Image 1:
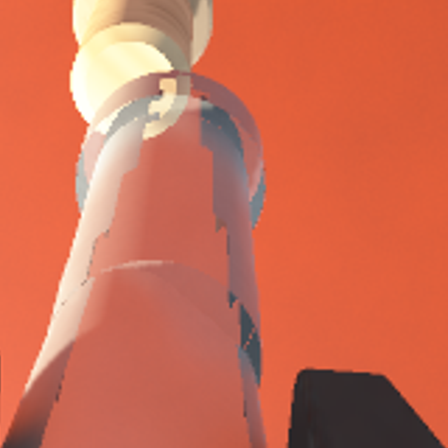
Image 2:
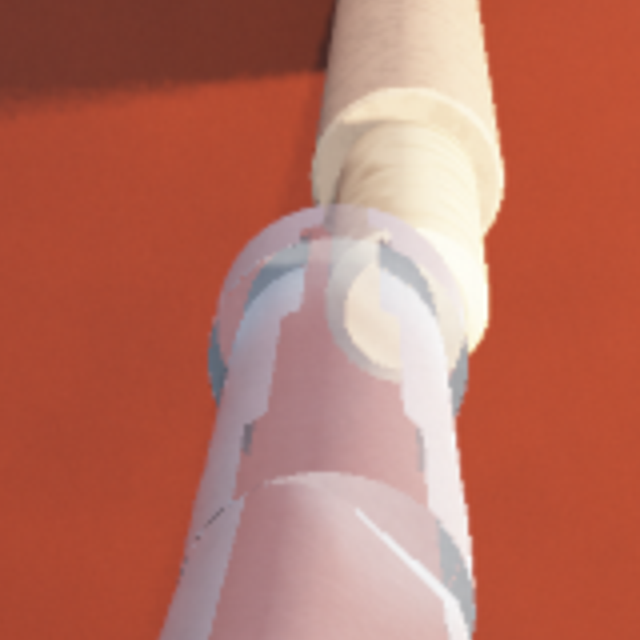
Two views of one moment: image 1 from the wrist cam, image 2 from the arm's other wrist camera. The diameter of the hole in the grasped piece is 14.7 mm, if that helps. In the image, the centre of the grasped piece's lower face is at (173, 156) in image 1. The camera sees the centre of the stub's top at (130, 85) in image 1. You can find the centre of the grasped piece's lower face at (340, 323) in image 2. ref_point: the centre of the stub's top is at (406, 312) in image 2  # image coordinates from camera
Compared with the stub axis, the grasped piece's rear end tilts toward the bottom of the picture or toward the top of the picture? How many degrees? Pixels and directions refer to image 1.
down, 1.4 degrees
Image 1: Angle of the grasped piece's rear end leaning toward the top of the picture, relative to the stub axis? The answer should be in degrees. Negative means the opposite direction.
-1.4
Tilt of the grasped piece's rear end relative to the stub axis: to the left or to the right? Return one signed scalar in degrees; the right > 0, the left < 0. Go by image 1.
-0.7
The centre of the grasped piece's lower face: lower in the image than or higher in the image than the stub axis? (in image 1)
lower
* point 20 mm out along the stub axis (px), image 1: (122, 131)
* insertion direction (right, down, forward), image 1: [0.02, -0.25, 0.97]
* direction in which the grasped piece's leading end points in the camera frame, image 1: [0.03, -0.27, 0.96]
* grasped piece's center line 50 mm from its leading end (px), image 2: (326, 597)
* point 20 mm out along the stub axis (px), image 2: (406, 398)
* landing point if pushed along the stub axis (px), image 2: (345, 264)
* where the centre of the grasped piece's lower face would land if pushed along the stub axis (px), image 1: (175, 121)
